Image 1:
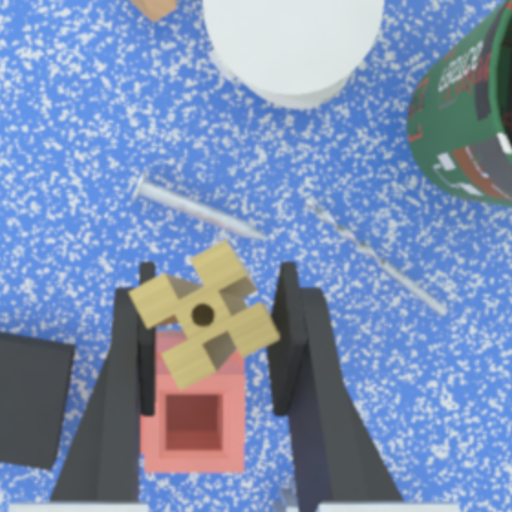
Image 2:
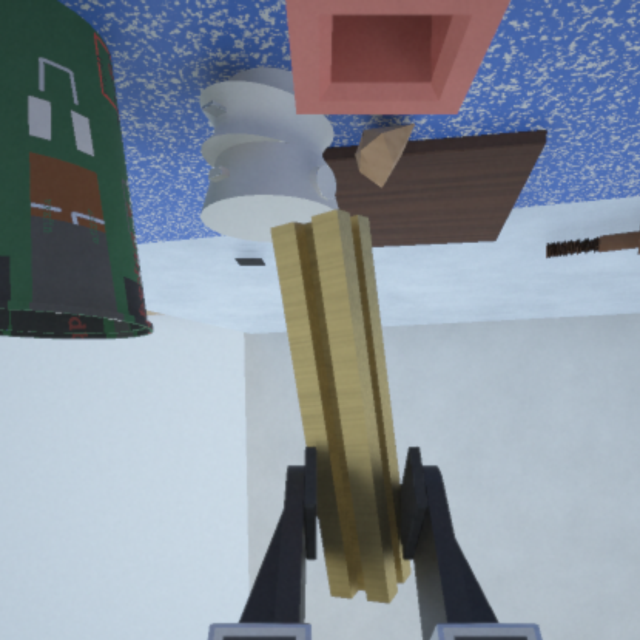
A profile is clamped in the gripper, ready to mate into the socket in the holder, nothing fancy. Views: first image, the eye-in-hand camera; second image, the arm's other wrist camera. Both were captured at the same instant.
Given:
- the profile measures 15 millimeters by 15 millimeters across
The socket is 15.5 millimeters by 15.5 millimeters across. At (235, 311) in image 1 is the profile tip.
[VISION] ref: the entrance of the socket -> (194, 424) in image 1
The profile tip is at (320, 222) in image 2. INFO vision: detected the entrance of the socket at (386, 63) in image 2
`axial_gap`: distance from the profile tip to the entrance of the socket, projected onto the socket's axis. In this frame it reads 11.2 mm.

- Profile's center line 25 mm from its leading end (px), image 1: (229, 312)
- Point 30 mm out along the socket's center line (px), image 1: (200, 462)
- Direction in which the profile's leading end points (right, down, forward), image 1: [0.15, 0.02, 0.99]
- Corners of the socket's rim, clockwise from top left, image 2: (332, 24), (454, 24), (430, 95), (330, 95)
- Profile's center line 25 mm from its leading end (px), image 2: (338, 347)
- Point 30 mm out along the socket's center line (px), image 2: (383, 284)
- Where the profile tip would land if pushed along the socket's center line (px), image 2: (320, 163)
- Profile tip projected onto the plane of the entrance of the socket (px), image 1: (231, 306)
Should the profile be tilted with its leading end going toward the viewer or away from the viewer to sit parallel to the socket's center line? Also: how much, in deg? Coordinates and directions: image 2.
7° away
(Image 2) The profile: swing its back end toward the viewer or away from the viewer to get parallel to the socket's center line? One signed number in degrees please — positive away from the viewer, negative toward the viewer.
-7
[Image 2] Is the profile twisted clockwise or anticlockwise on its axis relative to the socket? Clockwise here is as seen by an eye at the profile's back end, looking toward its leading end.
Anticlockwise
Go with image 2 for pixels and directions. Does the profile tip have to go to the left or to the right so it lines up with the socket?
Right
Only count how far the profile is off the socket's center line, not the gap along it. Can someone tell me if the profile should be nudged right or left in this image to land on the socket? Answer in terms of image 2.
It should be nudged right.
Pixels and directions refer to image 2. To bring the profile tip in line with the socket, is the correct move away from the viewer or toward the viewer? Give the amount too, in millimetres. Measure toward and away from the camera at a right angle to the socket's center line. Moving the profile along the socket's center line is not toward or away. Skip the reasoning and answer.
31.3 mm toward
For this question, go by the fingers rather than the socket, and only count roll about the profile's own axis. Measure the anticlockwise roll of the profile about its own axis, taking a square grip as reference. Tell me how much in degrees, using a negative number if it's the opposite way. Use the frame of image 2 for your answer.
28
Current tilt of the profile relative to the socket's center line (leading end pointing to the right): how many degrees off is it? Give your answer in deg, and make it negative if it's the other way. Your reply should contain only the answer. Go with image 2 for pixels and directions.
-8
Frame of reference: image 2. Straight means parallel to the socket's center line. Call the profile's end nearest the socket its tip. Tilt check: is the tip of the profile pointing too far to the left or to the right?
left
